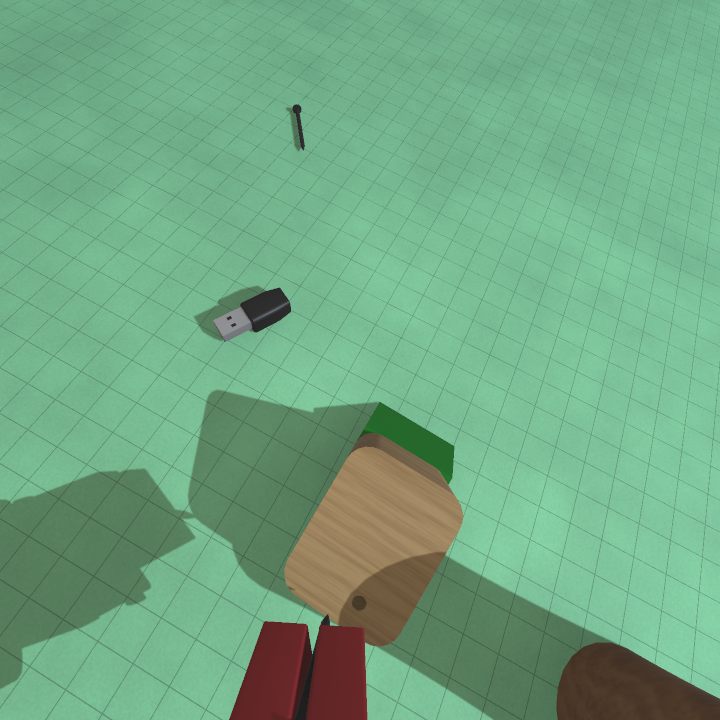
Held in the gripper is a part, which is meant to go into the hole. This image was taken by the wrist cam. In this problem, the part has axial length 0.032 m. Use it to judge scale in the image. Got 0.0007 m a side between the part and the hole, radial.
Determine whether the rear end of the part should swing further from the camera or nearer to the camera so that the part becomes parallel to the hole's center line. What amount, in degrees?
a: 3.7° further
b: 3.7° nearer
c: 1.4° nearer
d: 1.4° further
b
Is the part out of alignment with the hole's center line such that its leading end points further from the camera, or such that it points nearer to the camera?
Nearer
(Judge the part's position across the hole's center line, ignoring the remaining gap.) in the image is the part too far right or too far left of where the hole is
too far left
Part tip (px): [327, 614]
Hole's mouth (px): [359, 603]
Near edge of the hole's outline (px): [360, 596]
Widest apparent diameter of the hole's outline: 15 px
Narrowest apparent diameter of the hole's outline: 14 px
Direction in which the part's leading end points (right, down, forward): [0.09, 0.02, 1.00]
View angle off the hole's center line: 28.2°
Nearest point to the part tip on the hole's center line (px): [356, 618]
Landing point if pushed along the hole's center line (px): [331, 599]
